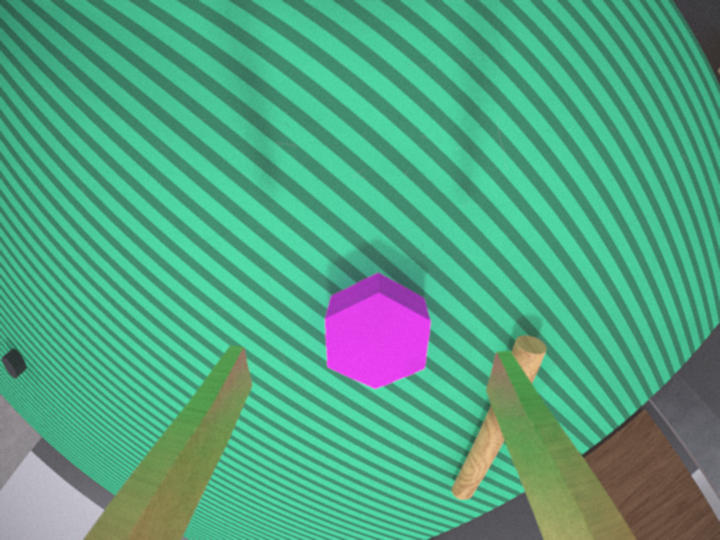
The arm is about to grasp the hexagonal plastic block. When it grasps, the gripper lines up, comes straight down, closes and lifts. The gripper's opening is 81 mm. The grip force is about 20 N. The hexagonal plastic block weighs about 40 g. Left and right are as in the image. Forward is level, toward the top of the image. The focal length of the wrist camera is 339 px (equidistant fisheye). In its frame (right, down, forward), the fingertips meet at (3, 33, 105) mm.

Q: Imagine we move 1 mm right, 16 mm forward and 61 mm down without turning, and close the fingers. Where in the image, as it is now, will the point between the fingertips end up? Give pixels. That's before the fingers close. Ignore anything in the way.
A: (374, 259)

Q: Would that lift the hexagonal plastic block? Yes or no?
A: No
